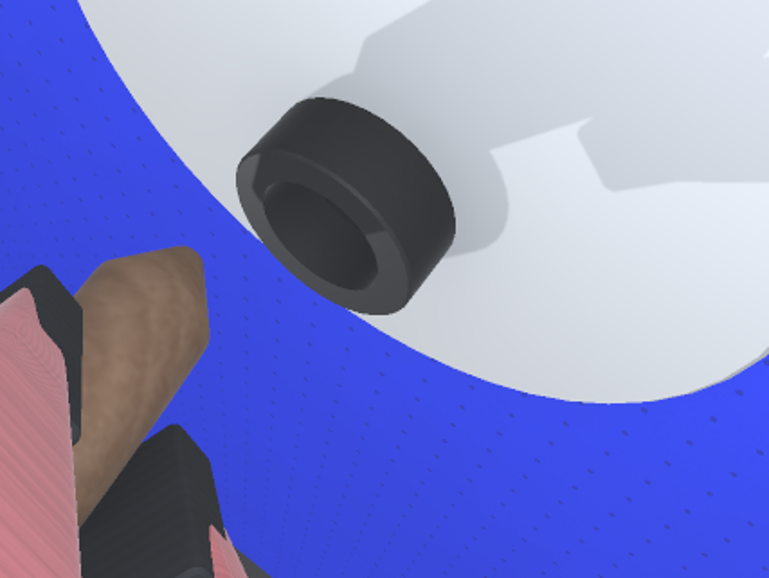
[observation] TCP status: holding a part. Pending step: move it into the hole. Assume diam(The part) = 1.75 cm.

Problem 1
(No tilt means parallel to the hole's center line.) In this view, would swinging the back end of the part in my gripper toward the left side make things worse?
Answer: No
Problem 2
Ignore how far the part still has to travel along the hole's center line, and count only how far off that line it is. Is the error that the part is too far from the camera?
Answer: Yes
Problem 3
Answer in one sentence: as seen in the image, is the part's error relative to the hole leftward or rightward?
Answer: Its error is leftward.
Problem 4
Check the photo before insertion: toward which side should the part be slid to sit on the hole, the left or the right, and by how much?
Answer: The right, 11 mm
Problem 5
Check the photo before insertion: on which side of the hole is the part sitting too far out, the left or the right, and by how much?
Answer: The left, 11 mm
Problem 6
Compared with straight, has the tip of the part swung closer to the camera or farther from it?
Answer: farther
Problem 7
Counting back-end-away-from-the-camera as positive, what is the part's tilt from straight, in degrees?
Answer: -17 degrees
